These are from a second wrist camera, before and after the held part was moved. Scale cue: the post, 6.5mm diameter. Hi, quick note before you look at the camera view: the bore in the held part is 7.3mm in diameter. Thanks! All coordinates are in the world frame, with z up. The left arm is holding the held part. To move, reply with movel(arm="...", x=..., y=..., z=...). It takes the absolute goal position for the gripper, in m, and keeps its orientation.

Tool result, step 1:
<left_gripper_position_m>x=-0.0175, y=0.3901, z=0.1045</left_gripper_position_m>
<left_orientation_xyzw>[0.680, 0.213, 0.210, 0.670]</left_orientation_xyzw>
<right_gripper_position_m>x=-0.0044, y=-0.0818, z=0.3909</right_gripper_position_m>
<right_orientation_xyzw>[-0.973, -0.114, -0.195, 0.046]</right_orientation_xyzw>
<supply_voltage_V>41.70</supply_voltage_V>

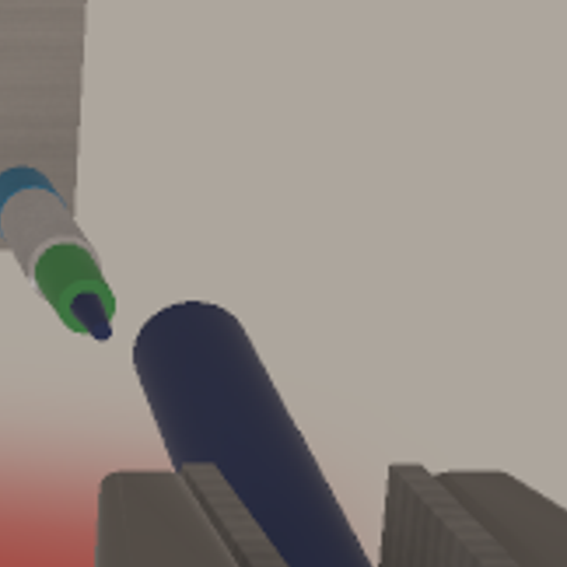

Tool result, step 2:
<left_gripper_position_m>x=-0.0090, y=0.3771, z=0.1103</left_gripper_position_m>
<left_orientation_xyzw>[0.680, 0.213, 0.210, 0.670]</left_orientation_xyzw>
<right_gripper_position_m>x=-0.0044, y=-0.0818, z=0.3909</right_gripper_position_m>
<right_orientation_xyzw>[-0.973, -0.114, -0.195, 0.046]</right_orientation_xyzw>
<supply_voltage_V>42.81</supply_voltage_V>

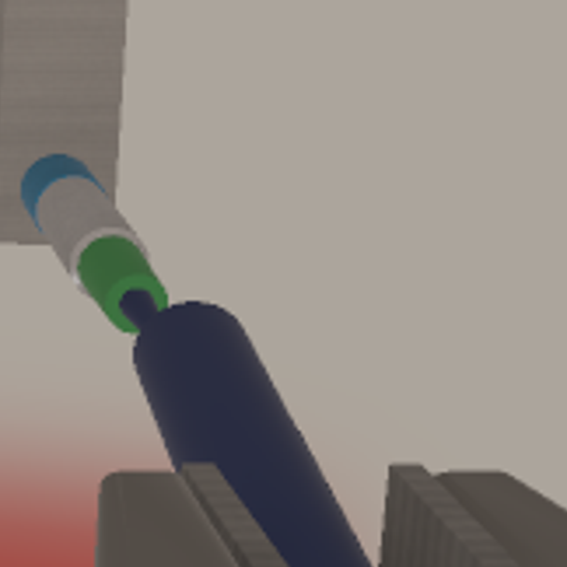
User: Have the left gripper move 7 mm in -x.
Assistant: movel(arm="left", x=-0.0160, y=0.3771, z=0.1103)
